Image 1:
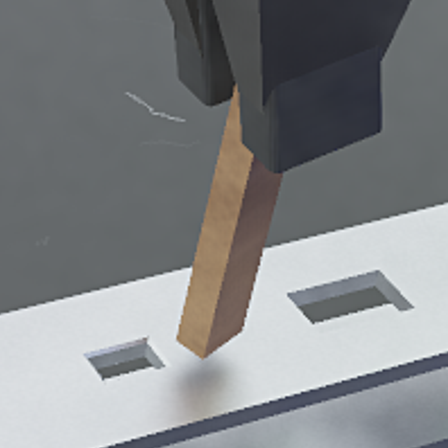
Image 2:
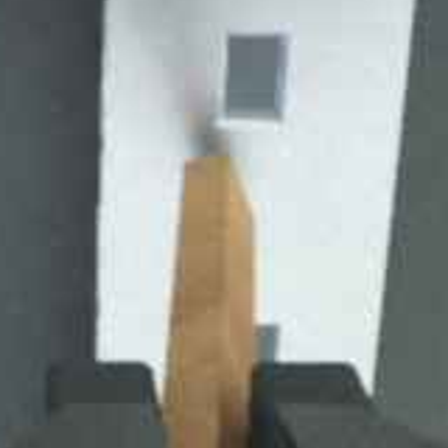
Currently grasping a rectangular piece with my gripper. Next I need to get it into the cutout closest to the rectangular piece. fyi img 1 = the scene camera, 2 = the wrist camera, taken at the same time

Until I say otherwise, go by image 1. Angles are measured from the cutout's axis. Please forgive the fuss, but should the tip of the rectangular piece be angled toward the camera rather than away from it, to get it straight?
Yes
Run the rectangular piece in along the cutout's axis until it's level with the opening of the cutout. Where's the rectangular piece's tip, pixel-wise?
(206, 354)
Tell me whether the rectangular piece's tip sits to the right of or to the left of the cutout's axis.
right
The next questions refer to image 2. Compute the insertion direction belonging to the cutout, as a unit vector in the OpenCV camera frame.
[0.02, -0.44, 0.90]
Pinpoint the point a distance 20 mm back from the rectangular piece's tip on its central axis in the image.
(215, 285)
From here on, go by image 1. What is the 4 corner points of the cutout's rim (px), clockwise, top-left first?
(87, 355), (147, 339), (166, 364), (106, 380)
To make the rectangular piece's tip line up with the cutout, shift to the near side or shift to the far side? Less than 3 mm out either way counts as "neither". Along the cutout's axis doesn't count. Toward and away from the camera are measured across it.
near side
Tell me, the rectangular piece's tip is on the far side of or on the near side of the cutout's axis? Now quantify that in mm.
4.0 mm to the far side
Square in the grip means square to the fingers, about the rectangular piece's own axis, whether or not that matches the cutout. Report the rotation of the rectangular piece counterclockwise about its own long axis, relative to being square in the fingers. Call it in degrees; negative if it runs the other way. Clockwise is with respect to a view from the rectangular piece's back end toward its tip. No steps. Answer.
22
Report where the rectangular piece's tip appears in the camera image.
(208, 336)
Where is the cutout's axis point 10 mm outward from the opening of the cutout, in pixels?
(133, 308)
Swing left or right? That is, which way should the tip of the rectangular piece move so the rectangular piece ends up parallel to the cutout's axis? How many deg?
3° right
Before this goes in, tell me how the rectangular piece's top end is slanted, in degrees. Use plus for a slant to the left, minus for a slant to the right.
-3°
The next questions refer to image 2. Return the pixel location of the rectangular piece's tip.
(220, 191)
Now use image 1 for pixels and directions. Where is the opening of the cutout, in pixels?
(127, 359)
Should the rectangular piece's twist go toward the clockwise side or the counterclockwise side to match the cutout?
clockwise
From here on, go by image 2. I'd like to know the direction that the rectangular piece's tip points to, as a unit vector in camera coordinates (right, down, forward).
[0.11, -0.45, 0.89]
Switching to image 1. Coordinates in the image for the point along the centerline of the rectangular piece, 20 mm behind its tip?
(232, 239)
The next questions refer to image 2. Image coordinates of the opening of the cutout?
(253, 80)
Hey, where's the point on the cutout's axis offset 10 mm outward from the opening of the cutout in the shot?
(261, 119)
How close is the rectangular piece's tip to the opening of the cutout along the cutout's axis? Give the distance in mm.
3.5 mm
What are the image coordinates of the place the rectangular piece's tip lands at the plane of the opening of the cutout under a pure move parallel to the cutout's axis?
(217, 176)
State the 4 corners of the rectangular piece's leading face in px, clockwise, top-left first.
(182, 161), (229, 147), (256, 220), (210, 233)
